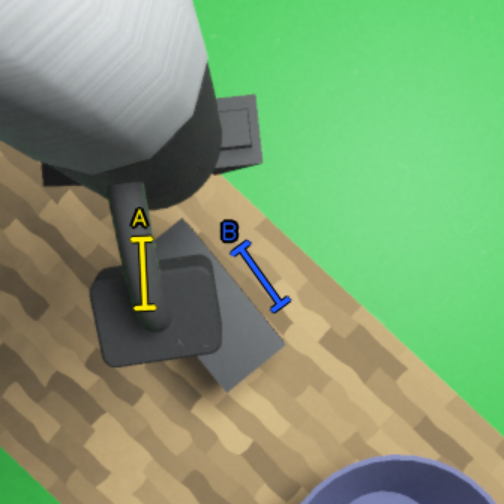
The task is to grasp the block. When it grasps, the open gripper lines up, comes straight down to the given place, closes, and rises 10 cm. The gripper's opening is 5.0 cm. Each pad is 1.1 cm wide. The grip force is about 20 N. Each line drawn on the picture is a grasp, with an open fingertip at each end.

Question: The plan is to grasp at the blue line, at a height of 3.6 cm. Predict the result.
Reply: The fingers miss it, and close on air.
